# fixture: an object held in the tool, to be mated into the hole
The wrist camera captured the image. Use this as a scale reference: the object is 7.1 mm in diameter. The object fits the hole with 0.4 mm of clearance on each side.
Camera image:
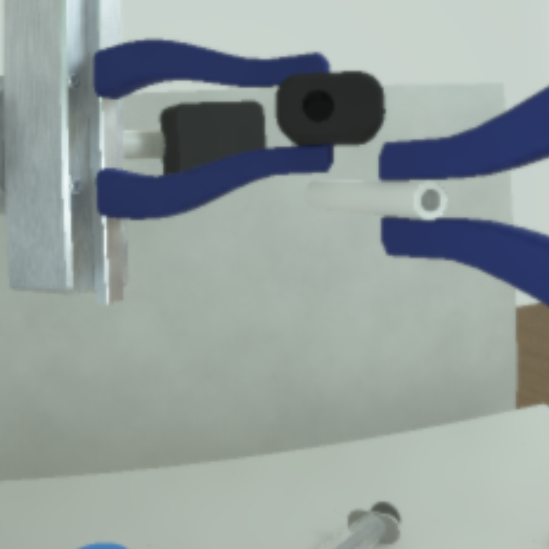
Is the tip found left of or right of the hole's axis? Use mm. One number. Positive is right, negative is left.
0
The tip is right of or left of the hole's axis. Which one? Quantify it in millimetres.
0 mm
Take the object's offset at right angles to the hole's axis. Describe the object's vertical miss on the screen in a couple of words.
Too far down
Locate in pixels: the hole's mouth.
(318, 105)
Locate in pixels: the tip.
(318, 194)
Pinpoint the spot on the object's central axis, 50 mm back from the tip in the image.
(420, 200)
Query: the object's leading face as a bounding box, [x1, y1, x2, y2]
[304, 180, 331, 209]
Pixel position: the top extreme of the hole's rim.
(317, 90)
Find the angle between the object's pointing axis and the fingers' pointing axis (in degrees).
18 degrees
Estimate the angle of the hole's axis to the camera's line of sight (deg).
7 degrees
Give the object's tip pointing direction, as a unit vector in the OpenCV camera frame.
[-0.26, -0.01, 0.97]
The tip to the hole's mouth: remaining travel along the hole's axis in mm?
Unclear when looking along the axis: roughly 0 to 9 mm. A side view would settle it.
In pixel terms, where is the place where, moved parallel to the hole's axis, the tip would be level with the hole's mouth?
(318, 194)
